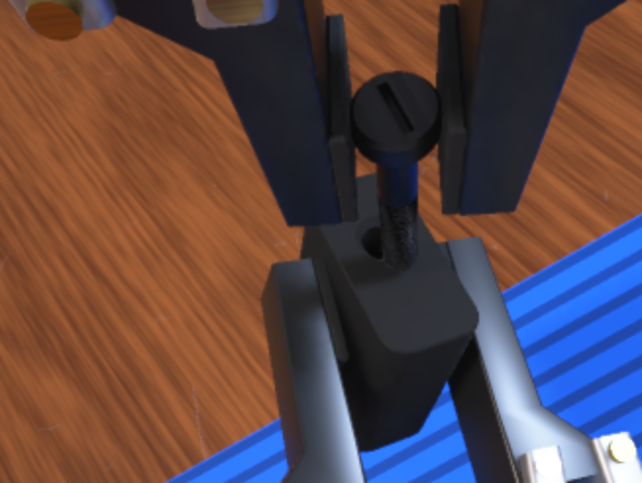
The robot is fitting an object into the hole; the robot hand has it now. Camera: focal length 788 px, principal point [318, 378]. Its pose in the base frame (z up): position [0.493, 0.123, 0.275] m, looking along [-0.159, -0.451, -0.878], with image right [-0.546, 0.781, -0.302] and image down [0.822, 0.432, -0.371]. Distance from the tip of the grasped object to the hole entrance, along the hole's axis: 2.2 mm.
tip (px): [399, 256]
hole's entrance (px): [383, 237]
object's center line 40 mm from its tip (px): [395, 119]
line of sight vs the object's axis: 25 degrees
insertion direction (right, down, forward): [-0.11, 0.47, 0.87]
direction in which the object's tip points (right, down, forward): [0.11, 0.28, 0.95]
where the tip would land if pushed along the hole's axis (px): [397, 263]
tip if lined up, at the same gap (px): [385, 229]
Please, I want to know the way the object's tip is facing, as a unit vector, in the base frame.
[0.01, -0.22, -0.97]
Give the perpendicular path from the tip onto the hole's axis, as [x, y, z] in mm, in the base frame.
[-3.3, -5.0, 0.4]
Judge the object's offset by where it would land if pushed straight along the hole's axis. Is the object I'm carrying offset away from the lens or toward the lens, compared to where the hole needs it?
It's offset toward the lens.
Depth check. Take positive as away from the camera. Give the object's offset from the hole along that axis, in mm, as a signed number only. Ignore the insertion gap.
-5
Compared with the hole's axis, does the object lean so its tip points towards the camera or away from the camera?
away
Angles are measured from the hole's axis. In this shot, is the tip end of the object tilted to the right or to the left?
It's tilted to the right.
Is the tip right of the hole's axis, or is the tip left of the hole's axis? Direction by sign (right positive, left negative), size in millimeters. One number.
4
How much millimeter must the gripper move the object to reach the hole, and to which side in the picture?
4 mm to the left
